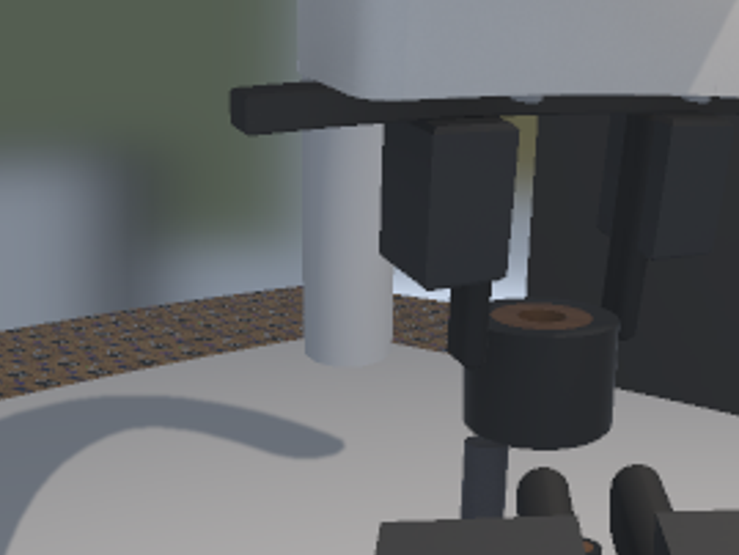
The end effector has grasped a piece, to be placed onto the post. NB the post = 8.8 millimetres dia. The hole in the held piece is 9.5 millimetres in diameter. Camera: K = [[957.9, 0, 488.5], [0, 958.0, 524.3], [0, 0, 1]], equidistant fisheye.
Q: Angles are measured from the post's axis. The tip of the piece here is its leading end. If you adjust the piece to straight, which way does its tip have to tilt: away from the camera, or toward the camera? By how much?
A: Toward the camera, 6 degrees

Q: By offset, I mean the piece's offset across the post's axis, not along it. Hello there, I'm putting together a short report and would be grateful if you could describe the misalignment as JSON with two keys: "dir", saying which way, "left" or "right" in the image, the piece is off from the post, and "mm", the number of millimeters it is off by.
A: {"dir": "right", "mm": 9.6}

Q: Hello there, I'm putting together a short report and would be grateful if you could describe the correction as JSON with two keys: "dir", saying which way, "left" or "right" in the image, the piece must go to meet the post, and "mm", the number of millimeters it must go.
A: {"dir": "left", "mm": 9.6}

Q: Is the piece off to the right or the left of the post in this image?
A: The right

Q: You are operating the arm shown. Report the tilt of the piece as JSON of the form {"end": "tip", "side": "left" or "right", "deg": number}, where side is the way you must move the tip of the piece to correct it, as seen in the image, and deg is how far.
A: {"end": "tip", "side": "left", "deg": 2}

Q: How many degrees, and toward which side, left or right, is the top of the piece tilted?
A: 2 degrees, left
